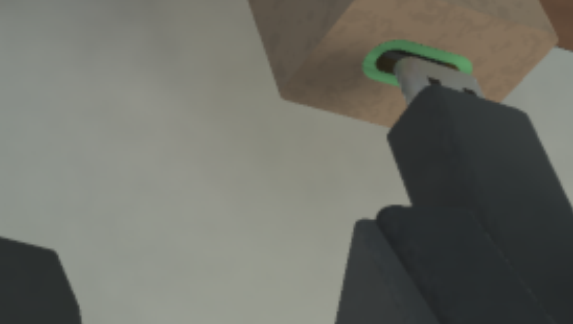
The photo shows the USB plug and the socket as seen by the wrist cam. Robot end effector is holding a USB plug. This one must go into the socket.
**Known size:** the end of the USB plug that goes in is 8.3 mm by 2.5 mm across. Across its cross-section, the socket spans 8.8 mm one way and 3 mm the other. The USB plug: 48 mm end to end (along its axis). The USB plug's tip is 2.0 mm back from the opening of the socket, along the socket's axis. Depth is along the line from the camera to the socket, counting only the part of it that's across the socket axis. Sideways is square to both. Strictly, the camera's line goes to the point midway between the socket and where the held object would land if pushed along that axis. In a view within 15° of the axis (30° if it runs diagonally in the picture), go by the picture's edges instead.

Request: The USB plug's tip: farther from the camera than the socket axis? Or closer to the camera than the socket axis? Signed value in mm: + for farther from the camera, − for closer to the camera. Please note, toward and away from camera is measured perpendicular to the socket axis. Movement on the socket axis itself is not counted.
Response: -0.5
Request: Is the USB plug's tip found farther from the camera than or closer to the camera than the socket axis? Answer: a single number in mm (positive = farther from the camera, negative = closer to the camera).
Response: -0.5
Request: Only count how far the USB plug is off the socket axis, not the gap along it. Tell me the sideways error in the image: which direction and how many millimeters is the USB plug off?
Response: Right, 1.1 mm
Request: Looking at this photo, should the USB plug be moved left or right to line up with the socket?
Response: It should be moved left.
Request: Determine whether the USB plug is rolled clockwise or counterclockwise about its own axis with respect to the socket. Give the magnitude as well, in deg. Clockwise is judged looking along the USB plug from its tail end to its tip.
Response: Counterclockwise, 2 degrees
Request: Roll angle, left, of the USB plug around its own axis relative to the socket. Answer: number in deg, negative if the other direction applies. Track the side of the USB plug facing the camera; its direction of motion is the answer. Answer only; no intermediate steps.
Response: +2
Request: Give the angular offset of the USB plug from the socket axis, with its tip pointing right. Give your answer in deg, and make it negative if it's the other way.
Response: 0
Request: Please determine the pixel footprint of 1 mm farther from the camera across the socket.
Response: 7.1
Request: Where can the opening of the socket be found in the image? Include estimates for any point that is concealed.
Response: (417, 67)
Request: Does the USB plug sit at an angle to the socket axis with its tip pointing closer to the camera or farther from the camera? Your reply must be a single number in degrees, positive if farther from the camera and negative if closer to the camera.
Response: +7
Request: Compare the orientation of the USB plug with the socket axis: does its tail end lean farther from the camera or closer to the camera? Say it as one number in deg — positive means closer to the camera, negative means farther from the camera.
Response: +7
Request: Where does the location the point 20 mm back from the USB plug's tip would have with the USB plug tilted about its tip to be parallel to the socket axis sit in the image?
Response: (507, 243)
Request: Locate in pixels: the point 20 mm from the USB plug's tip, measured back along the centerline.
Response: (499, 227)
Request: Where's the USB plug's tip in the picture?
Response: (434, 74)
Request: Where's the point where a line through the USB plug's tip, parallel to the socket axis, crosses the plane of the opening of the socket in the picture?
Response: (427, 59)
